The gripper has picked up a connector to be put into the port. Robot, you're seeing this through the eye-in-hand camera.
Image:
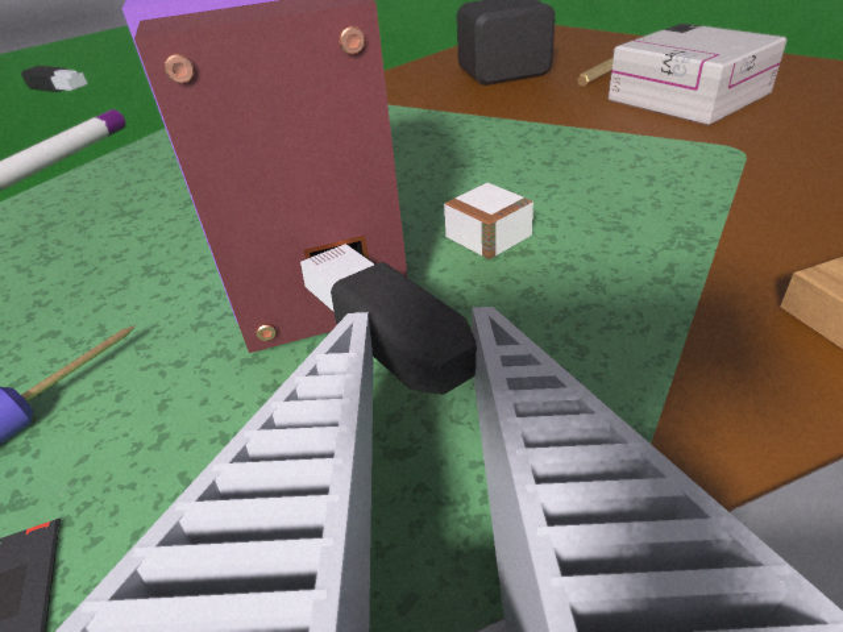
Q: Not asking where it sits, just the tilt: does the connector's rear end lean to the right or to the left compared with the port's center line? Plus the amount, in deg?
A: right, 19°
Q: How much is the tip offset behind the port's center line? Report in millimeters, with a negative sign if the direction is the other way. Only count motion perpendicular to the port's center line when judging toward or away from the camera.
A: -1.2
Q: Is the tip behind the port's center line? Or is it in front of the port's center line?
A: in front
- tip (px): [325, 264]
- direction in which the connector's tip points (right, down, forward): [-0.61, -0.45, 0.65]
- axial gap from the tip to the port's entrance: 2.1 mm
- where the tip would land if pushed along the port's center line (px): [323, 260]
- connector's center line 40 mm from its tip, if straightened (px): [368, 381]
